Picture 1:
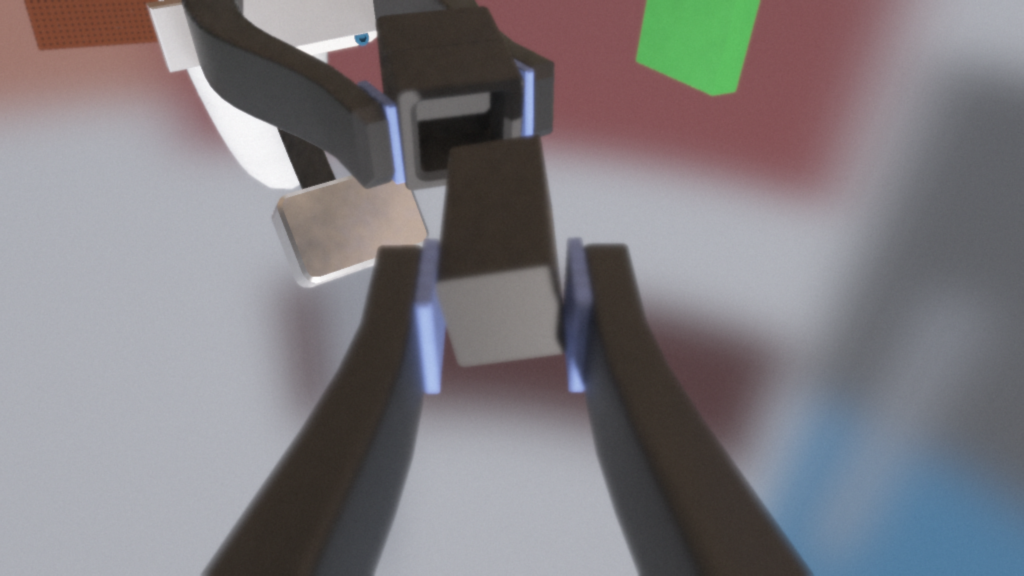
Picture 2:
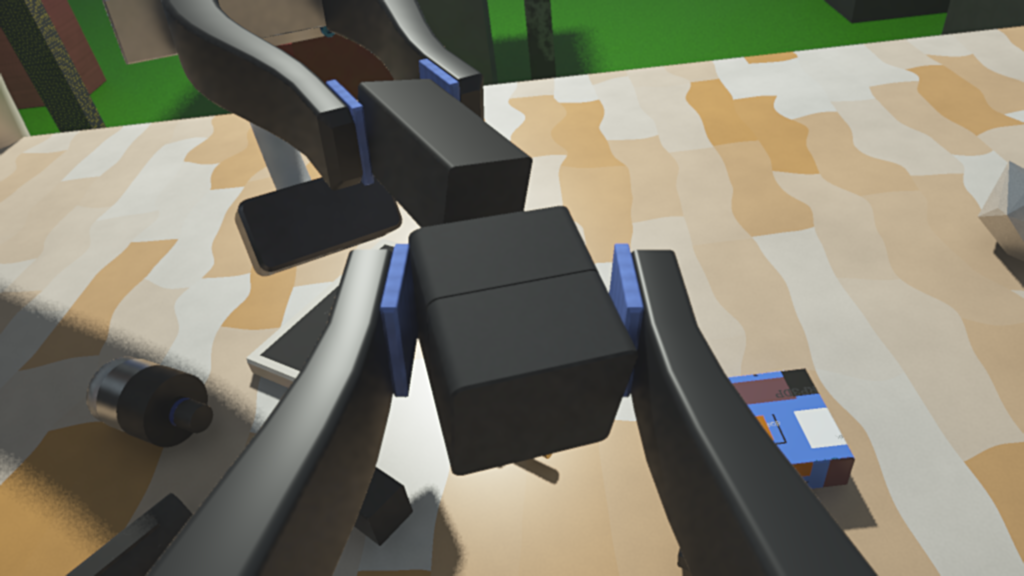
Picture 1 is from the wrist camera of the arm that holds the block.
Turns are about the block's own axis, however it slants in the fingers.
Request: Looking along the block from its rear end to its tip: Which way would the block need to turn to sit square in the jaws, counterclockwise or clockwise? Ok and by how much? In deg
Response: Clockwise, 10°

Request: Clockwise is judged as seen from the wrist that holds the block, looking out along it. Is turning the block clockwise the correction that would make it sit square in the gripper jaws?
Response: Yes

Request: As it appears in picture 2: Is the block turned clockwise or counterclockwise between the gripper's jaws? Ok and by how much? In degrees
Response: Clockwise, 10°
